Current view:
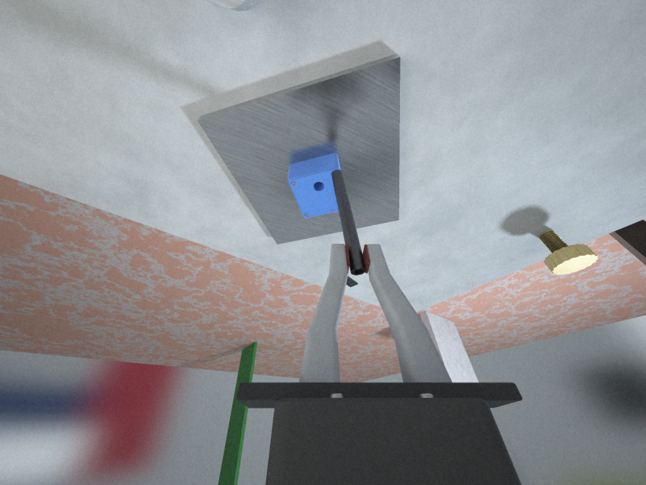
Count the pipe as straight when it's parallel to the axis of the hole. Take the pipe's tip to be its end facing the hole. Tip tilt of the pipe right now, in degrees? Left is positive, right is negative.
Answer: +3°
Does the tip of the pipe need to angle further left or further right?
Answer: Further right
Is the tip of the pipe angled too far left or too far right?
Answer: Too far left
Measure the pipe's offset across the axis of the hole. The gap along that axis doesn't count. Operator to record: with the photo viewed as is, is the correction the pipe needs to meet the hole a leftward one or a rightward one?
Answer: Leftward
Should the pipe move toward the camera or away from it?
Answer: away
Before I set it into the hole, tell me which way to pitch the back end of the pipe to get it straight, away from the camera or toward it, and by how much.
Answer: Toward the camera by 6°
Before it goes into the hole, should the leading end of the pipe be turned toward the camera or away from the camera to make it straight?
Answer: away
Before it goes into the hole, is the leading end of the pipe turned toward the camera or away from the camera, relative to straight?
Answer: toward
